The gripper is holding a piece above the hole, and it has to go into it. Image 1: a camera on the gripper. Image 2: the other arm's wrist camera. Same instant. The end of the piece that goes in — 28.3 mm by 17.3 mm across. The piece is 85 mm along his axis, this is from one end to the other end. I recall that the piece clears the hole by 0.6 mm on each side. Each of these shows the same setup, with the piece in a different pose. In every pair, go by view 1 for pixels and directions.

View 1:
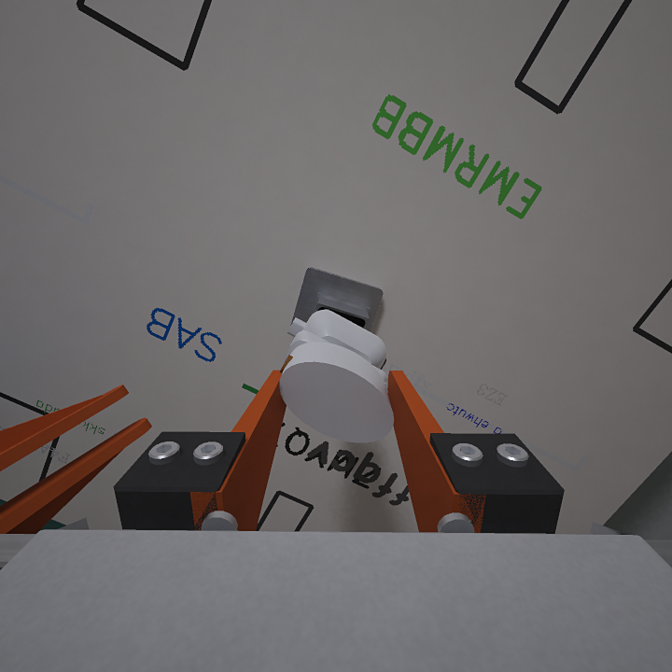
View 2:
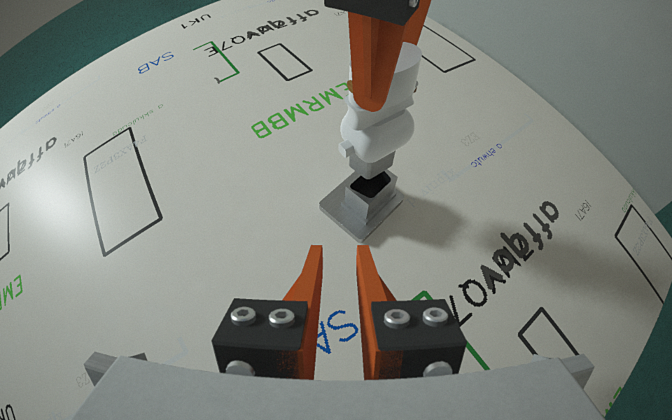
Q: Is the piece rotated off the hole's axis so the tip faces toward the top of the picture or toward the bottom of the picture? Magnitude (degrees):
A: 0°

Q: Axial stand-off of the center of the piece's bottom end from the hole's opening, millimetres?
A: 18.0 mm

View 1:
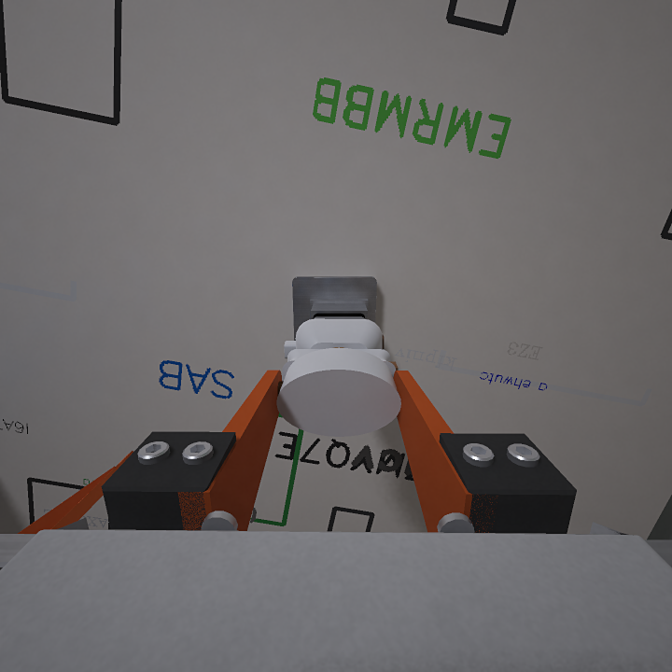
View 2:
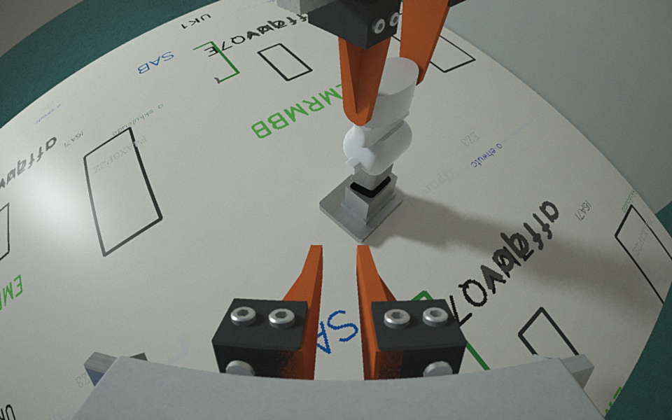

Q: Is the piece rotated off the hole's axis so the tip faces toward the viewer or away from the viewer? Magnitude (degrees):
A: 0°

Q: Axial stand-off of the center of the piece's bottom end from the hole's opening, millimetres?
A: 7.6 mm

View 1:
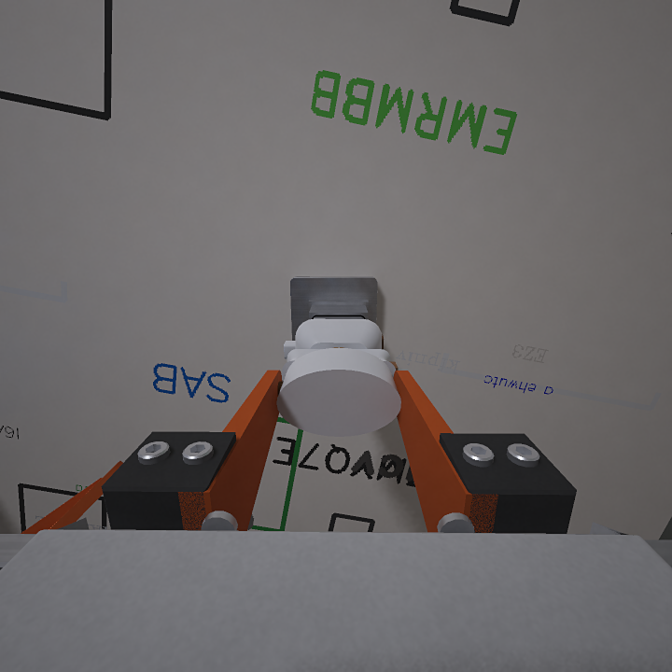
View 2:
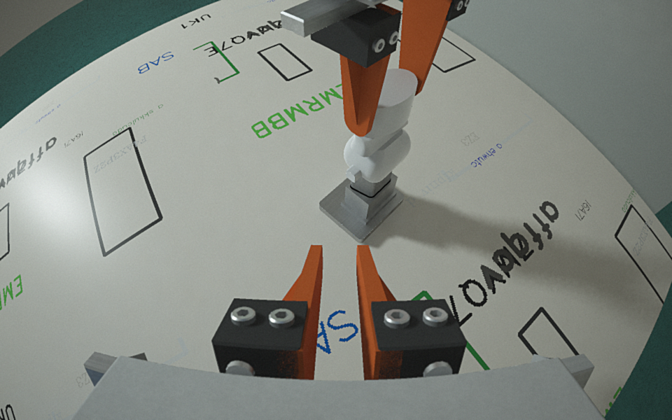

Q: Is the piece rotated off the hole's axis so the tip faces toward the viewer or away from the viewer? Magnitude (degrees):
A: 0°

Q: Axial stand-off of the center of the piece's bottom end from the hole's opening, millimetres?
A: 0.1 mm

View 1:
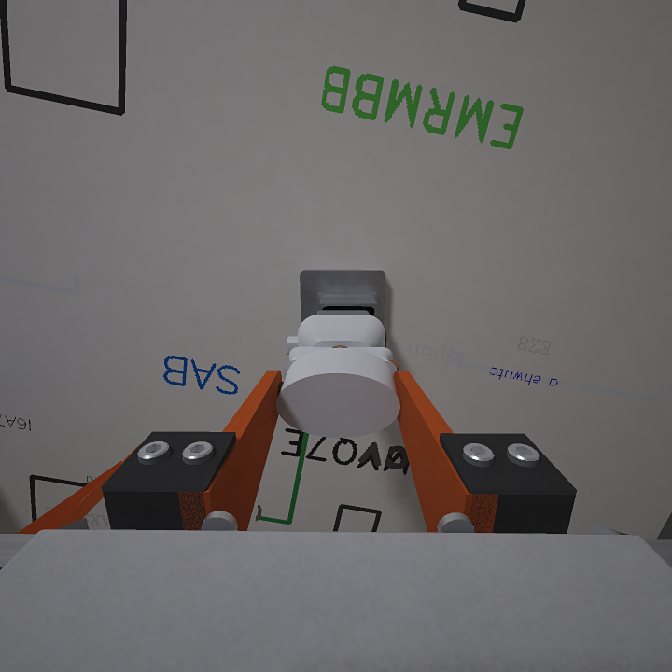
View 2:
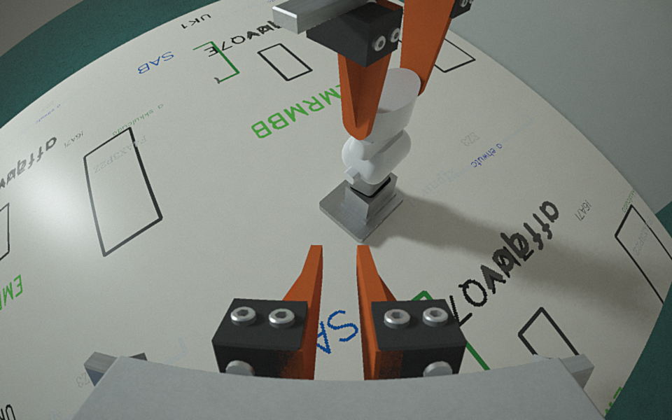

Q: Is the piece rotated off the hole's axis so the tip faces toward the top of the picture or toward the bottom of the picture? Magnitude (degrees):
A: up, 3°

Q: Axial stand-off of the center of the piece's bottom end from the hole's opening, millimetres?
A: 5.2 mm

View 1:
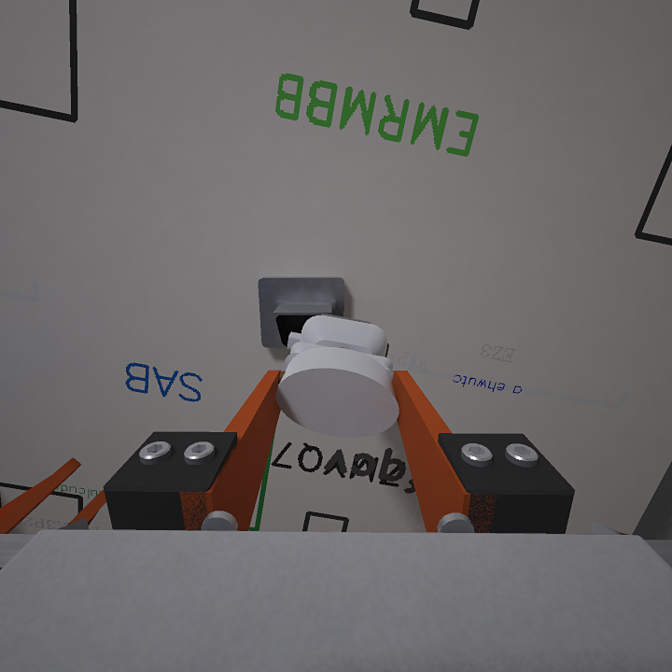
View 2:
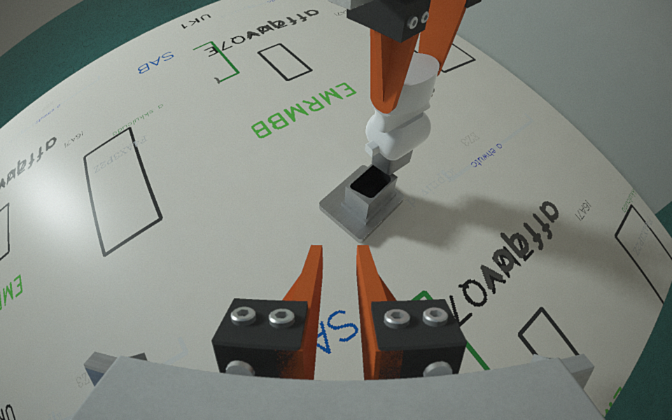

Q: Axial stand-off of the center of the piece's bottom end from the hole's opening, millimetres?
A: 2.2 mm

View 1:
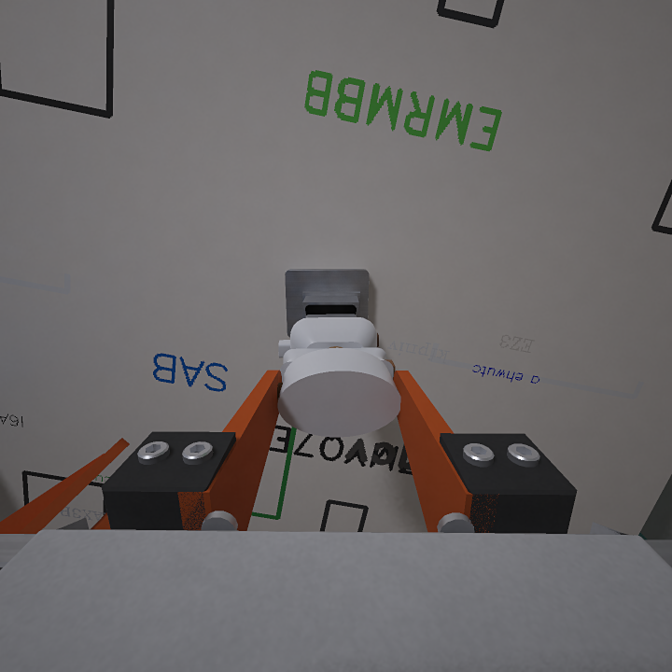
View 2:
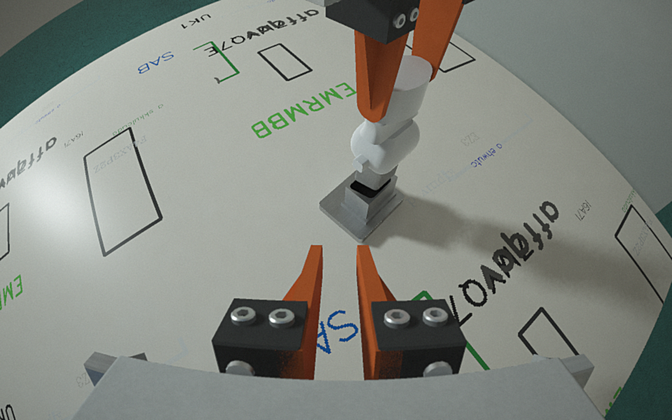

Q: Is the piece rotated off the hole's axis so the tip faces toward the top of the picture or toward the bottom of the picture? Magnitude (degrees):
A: up, 1°

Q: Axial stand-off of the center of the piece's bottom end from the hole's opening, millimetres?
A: 10.0 mm
